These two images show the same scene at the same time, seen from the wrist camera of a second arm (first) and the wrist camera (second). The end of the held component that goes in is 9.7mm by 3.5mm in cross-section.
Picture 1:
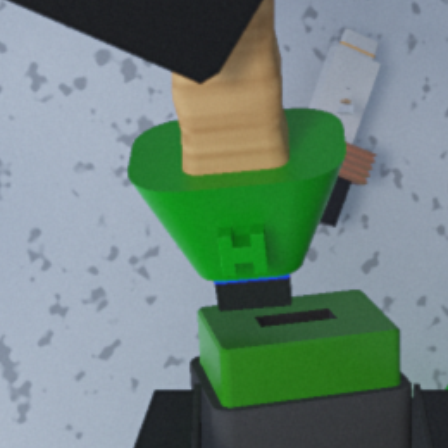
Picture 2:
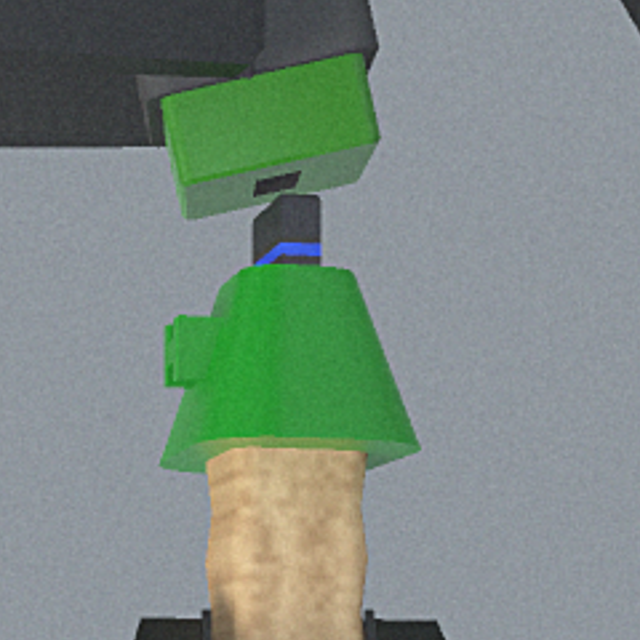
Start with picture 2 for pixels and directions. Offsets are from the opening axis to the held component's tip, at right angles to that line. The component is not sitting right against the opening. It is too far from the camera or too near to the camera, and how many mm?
Too near to the camera, by 5 mm.
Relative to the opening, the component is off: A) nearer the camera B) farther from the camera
A
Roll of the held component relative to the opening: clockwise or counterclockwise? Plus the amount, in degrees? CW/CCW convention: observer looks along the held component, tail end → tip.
Clockwise, 14.2°
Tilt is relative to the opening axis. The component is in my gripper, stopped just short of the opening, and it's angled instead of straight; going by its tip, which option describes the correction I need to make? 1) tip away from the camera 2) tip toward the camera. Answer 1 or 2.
2
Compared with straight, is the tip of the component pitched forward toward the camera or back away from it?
The tip is pitched back away from the camera.
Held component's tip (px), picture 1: (255, 301)
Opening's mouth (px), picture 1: (295, 317)
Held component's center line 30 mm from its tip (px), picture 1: (229, 89)
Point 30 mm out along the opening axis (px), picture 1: (288, 90)
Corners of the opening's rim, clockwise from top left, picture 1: (254, 316), (328, 308), (337, 318), (261, 327)
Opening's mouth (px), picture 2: (276, 184)
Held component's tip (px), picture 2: (285, 207)
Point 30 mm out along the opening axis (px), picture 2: (347, 504)
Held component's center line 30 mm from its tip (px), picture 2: (285, 544)
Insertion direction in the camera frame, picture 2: [-0.22, -0.98, -0.03]
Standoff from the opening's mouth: 3 mm
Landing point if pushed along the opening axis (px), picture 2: (278, 175)
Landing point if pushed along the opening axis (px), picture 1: (256, 322)
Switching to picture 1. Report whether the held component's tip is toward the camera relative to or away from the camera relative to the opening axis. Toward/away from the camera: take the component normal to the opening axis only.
Toward
